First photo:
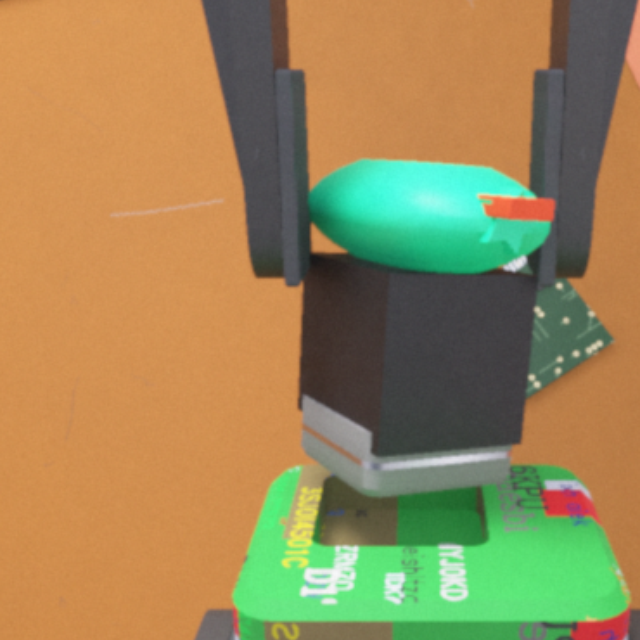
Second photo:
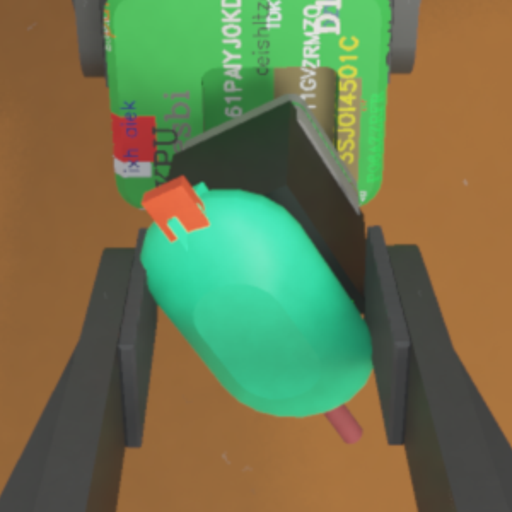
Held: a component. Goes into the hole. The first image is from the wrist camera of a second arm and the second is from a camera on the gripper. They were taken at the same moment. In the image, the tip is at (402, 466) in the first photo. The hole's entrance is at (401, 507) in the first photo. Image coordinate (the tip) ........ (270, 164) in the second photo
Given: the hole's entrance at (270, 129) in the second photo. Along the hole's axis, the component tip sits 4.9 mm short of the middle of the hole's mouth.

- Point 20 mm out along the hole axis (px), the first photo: (400, 386)
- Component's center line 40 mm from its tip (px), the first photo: (420, 212)
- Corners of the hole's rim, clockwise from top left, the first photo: (325, 473), (479, 473), (491, 546), (309, 546)
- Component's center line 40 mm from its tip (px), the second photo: (260, 310)
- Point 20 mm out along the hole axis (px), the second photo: (274, 180)
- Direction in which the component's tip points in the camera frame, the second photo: [0.07, -0.48, 0.88]
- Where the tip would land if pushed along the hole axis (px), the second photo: (270, 153)
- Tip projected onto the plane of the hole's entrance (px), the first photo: (402, 493)
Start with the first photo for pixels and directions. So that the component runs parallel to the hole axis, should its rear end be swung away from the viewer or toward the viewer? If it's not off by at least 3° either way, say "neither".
Toward
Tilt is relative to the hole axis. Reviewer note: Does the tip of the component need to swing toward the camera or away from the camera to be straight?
The tip needs to swing 6° away from the camera.
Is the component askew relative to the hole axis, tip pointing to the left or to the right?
Left
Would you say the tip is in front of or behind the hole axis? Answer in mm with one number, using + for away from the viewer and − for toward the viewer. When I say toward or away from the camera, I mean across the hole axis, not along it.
+5.2
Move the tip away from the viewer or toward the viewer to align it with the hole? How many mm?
Toward, 5.2 mm
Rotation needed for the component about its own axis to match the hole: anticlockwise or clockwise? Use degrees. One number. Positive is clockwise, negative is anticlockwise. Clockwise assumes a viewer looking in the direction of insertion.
+30
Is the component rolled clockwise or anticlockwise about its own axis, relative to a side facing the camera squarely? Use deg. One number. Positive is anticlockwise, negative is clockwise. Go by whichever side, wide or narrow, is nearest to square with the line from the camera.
+30
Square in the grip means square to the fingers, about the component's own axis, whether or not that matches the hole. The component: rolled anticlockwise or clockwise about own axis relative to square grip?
Anticlockwise
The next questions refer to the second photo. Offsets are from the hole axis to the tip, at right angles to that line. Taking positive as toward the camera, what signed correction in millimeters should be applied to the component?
+5.2 mm
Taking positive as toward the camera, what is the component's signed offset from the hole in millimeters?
-5.2 mm
